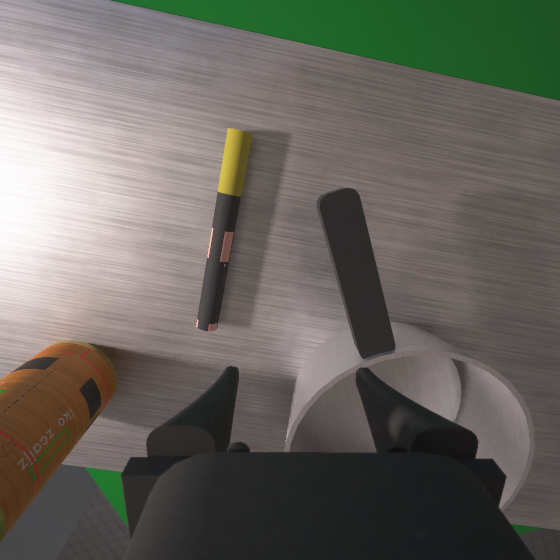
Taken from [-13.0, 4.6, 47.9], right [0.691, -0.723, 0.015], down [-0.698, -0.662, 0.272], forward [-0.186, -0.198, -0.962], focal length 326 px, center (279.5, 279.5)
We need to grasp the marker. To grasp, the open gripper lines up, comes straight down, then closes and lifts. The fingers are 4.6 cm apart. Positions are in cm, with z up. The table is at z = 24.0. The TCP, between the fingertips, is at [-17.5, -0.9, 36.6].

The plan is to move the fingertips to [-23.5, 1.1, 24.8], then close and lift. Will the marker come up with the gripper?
Yes.
